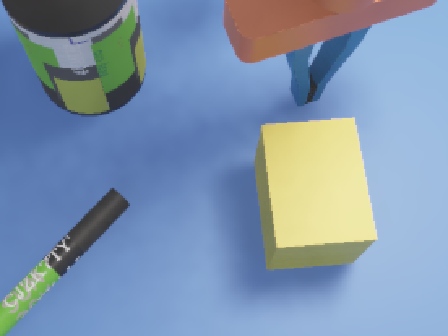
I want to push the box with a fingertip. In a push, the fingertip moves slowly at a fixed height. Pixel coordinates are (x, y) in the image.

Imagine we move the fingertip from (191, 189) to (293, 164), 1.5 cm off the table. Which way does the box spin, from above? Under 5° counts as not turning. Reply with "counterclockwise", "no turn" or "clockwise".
clockwise
